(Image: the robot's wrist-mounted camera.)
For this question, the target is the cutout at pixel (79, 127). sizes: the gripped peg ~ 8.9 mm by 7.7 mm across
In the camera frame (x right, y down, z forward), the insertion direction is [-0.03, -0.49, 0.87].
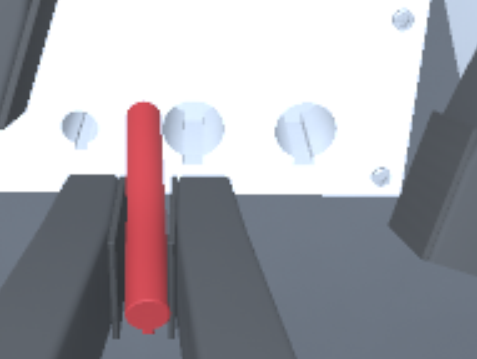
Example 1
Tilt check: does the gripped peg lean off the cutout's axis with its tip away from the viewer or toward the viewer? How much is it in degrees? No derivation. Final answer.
10° toward
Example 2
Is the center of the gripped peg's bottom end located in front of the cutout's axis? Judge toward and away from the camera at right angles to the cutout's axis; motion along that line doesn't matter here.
yes
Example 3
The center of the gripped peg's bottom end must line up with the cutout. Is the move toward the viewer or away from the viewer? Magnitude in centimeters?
0.88 cm away
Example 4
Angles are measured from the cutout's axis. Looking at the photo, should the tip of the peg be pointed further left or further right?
It should be pointed further right.
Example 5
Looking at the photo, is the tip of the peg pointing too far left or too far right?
It's pointing too far left.
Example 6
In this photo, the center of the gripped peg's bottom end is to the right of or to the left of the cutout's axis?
right
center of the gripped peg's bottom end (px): x=143, y=115
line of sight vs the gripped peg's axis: 35°
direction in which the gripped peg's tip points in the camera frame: [-0.09, -0.64, 0.76]
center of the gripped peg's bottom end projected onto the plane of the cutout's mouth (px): x=144, y=107
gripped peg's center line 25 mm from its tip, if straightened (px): x=136, y=166
